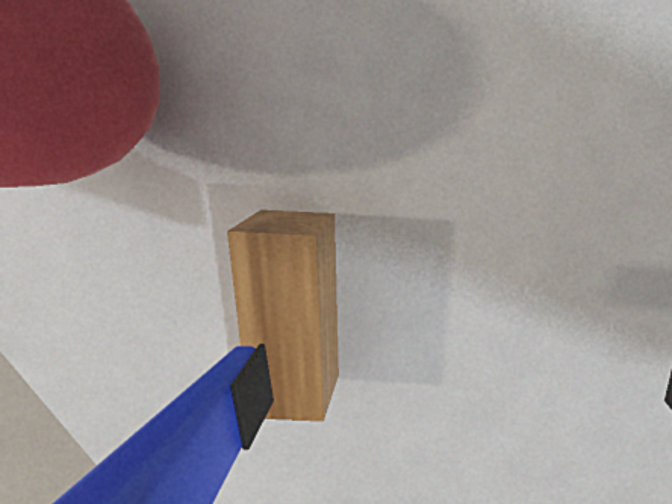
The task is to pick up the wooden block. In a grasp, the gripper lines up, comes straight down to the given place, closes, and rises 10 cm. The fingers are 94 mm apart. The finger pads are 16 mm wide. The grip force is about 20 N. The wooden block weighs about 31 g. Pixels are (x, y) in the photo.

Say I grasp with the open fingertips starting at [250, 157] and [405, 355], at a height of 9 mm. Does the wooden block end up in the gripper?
No.
